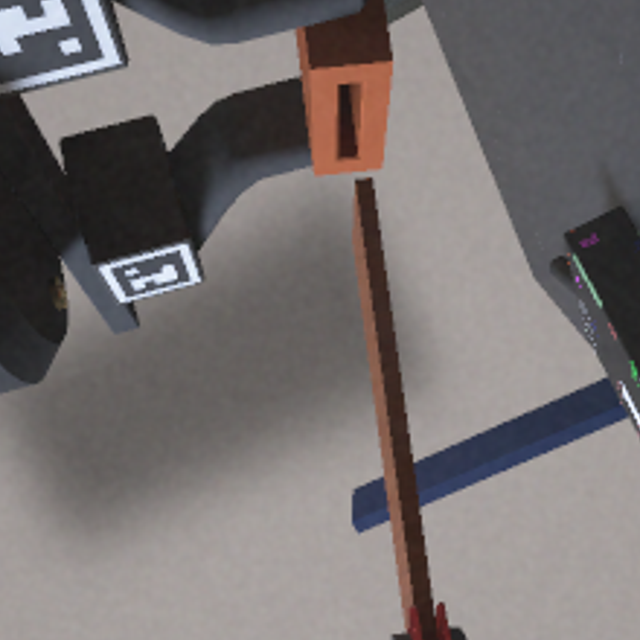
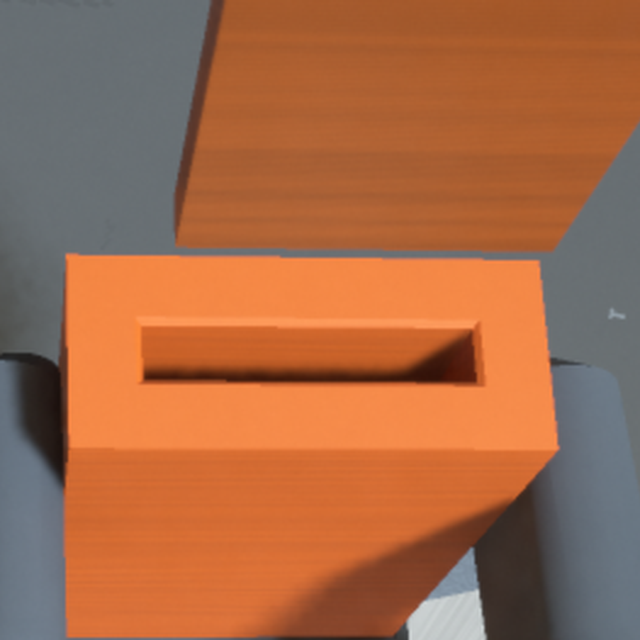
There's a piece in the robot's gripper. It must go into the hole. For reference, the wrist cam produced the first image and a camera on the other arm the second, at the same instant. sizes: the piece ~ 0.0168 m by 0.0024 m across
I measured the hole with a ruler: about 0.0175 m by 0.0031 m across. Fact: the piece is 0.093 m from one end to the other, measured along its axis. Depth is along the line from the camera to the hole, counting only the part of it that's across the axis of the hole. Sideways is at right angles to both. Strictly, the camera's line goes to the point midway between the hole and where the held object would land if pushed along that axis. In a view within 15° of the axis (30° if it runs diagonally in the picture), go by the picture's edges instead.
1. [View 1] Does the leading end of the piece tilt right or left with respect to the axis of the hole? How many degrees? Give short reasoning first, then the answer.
Leading end at [361, 209]
50 mm back along its center line: [411, 565]
If it were straight, that would be at [411, 565]
The difference has a component of 0.0 px right
At about 7.73 px/mm, that's 0.0 / 7.73 = 0.0 mm
Its tail end leans asin(0.0 / 50) = 0° that way
=> 0°
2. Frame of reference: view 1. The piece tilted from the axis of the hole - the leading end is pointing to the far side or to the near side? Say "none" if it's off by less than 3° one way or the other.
none
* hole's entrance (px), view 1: [349, 124]
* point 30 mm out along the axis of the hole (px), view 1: [377, 323]
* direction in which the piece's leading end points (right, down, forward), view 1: [-0.13, -0.98, 0.17]
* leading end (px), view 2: [362, 227]
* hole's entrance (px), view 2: [310, 351]
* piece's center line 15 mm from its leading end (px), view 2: [449, 21]
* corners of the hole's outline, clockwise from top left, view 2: [141, 322], [474, 325], [479, 380], [142, 378]
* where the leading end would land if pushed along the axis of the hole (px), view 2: [310, 351]
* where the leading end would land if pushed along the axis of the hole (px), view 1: [349, 124]
